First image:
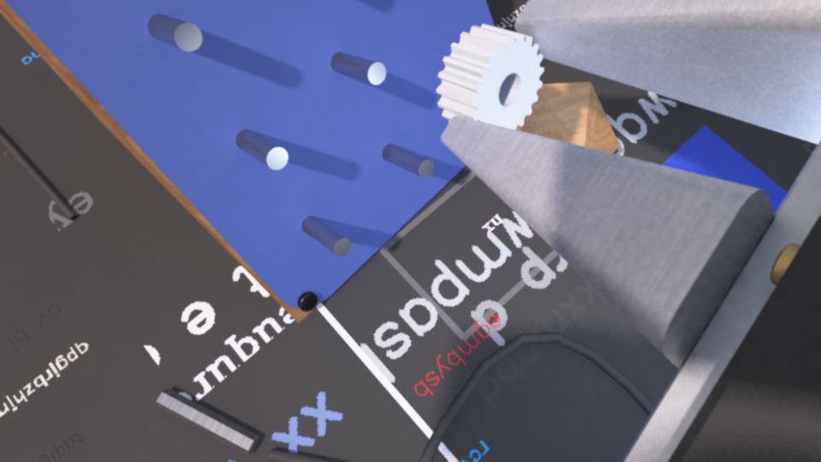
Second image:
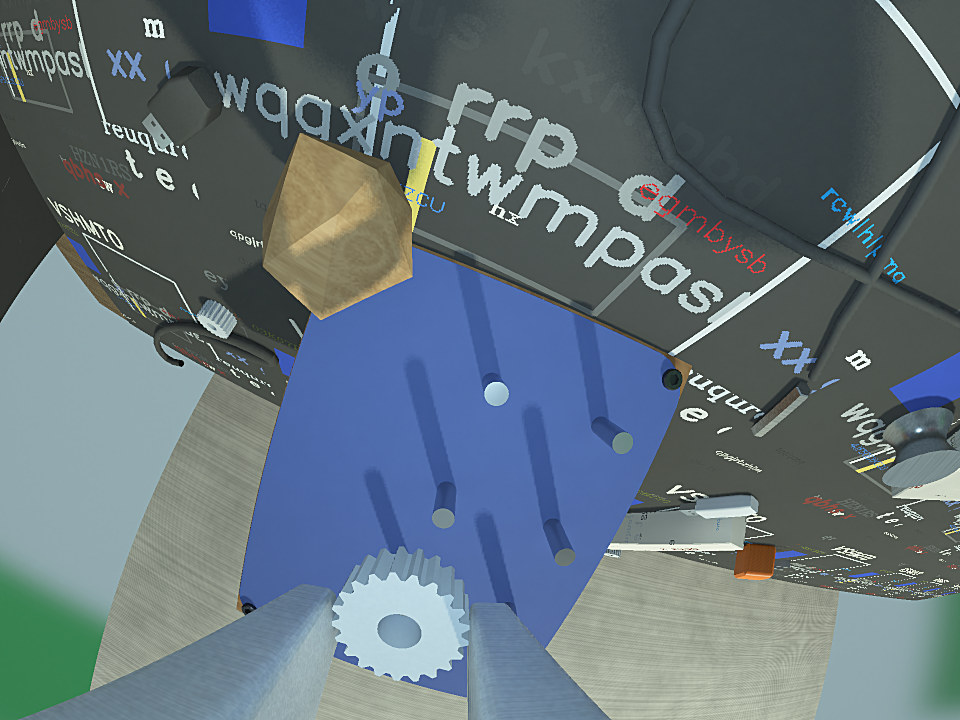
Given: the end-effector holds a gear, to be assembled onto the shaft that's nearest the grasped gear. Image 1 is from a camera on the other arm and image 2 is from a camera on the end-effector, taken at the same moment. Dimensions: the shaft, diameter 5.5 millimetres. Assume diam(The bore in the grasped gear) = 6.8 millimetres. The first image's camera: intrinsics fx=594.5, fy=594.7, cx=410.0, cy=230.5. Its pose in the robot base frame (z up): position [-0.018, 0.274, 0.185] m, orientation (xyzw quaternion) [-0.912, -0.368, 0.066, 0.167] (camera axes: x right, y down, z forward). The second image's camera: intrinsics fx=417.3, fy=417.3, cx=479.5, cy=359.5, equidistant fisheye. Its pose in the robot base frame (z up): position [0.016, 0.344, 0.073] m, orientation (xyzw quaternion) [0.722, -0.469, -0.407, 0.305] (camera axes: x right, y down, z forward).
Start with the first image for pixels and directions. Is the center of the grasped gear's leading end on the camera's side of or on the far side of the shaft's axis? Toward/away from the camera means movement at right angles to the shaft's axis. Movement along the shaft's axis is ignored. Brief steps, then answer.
The first image: leading end at (473, 77), shaft at (377, 73)
The second image: leading end at (406, 600), shaft at (443, 518)
Let g be the gap along the axis, d the offset away from the first image's camera, and s the offset downward in the first image
s ≈ -4.7 mm
In the first image it looks 19.5 mm out along the axis: 0.59 g + 0.81 d + 0.02 s = 19.5
In the second image it looks 15.6 mm out along the axis: 0.45 g - 0.79 d - 0.41 s = 15.6
Solving: g = 32.0 mm, d = 0.9 mm
Answer: Far side

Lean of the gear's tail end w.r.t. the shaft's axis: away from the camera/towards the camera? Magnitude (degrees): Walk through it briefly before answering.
If it were straight, the gear would be seen about 45° from end-on
It's seen about 51° from end-on
Its tail end leans 51 - 45 = 6° away from the camera, so its leading end points towards the camera
Answer: Away, 6°

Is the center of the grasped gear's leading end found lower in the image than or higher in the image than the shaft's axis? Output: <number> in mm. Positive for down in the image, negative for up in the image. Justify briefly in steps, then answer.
Leading end at (473, 77), shaft at (377, 73)
Gap along the axis ≈ 32.0 mm
Pushed straight on, it lands at (384, 55)
Its miss has a component of 19.8 px up in the image
Scale that way ≈ 4.18 px/mm
Offset = 19.8 / 4.18 = 4.7 mm
Answer: -4.7

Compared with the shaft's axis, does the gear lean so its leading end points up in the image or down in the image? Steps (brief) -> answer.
Leading end at (473, 77)
10 mm back along its center line: (510, 90)
If it were straight, that would be at (507, 86)
The difference has a component of 3.2 px down in the image
At about 5.25 px/mm, that's 3.2 / 5.25 = 0.6 mm
Its tail end leans asin(0.6 / 10) = 3° that way, so its leading end points up in the image
Answer: Up

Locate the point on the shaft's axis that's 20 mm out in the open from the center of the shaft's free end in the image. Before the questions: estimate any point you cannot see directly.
(427, 88)

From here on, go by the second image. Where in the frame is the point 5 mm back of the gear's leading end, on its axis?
(403, 615)

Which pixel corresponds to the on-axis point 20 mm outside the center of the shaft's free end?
(438, 562)

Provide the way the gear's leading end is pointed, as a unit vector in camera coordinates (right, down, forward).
[-0.05, 0.04, 1.00]

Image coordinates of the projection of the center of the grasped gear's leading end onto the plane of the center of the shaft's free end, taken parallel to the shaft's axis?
(423, 520)

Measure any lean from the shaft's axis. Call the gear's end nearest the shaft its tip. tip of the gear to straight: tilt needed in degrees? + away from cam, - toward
-7°

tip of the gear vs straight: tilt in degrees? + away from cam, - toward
+7°
